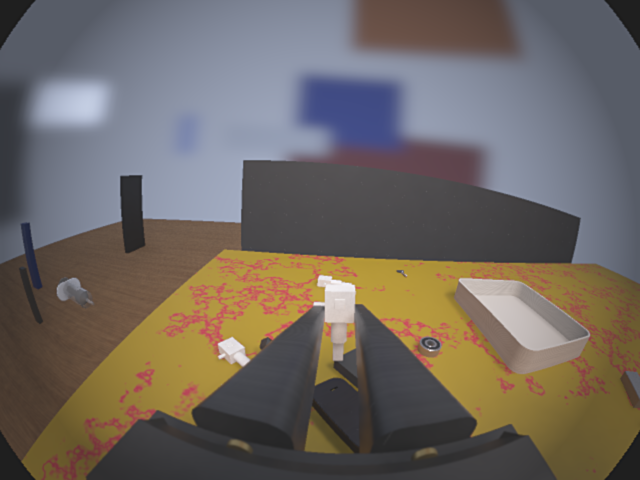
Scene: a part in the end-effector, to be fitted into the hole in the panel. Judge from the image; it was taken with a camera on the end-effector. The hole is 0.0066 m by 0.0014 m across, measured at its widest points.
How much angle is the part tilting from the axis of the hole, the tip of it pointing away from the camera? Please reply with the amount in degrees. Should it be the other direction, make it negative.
-5
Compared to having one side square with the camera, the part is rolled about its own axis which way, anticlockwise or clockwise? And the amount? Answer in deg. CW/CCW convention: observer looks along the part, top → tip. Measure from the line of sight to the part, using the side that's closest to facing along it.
Unclear from this view: somewhere between 7° clockwise and 29° anticlockwise. I'd look again from closer, or from another side.
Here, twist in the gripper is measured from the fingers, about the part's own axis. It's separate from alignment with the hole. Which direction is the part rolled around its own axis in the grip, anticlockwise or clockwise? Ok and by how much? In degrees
Unclear from this view: somewhere between 31° clockwise and 5° anticlockwise. I'd look again from closer, or from another side.
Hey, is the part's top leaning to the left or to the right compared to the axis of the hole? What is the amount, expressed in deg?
5° left
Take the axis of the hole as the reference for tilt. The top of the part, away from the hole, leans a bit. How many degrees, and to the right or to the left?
5° to the left
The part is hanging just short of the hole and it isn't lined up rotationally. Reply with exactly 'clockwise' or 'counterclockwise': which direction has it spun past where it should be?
clockwise
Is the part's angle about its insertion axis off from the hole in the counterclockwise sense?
No.
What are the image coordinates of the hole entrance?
(333, 388)
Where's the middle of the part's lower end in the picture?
(337, 360)
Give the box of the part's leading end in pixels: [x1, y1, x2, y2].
[332, 359, 342, 360]
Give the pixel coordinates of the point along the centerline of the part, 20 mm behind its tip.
(338, 333)
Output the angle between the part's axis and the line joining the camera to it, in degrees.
52
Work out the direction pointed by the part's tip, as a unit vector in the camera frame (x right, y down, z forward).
[0.00, 0.99, 0.14]
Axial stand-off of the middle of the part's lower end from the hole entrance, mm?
28 mm
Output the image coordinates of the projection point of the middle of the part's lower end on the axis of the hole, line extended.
(338, 361)
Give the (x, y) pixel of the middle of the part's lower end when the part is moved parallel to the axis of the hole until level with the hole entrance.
(333, 387)
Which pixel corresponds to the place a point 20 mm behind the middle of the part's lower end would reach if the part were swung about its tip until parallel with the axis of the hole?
(341, 335)
